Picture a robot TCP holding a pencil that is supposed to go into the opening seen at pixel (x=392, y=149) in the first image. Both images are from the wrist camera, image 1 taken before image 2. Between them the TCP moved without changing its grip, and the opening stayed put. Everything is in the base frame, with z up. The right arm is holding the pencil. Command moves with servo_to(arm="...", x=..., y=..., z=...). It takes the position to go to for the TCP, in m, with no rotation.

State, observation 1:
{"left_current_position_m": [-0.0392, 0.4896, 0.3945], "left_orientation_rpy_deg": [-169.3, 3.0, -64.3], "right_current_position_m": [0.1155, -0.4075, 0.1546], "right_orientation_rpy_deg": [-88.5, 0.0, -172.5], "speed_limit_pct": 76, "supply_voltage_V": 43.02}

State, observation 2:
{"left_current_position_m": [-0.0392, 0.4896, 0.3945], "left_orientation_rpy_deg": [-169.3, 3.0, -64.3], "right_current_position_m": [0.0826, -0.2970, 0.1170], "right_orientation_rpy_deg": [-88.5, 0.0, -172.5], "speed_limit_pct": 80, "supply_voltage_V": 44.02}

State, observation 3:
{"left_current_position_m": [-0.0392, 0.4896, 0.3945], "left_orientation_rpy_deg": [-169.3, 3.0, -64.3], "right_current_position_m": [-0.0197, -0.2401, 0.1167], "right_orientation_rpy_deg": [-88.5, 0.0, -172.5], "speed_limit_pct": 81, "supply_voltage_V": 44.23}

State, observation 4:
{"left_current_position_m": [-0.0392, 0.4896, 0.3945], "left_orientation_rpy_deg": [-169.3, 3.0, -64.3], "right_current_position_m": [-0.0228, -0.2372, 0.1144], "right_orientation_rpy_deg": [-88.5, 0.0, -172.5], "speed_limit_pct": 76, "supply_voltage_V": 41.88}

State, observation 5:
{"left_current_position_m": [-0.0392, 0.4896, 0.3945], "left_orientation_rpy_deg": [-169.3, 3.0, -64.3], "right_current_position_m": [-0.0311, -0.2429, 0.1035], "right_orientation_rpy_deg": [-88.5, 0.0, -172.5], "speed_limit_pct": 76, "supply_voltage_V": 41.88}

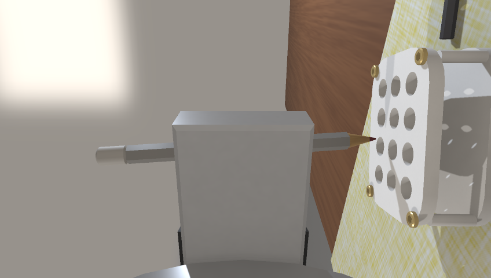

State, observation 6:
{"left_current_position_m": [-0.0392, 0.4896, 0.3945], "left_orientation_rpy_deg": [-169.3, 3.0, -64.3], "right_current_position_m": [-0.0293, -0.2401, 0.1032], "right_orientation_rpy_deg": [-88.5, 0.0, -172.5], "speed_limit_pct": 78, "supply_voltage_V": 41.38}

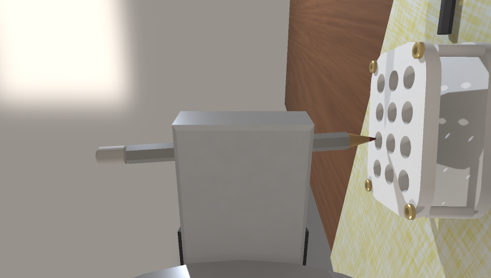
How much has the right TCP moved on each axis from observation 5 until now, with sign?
[0.0018, 0.0028, -0.0003]
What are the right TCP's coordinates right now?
[-0.0293, -0.2401, 0.1032]
